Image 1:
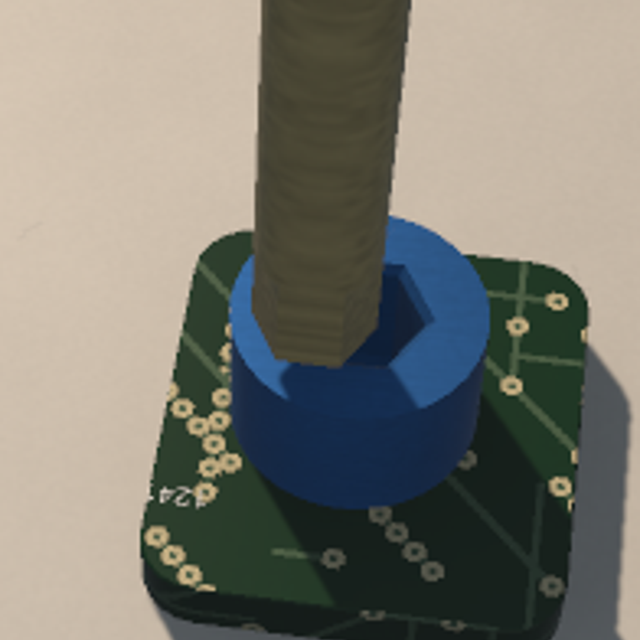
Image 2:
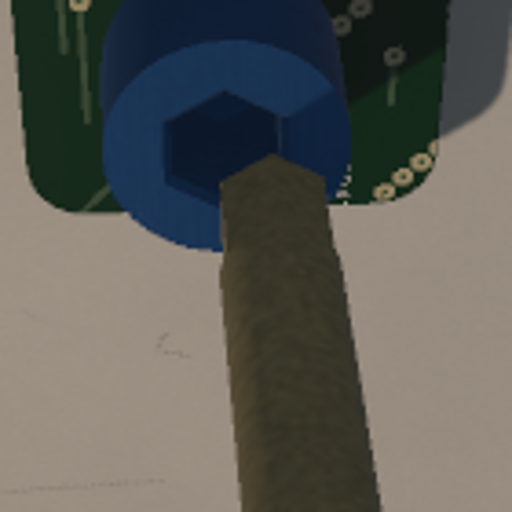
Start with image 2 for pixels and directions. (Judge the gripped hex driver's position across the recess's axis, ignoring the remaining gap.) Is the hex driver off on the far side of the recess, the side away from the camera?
Yes

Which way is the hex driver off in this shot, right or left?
It's off to the right.
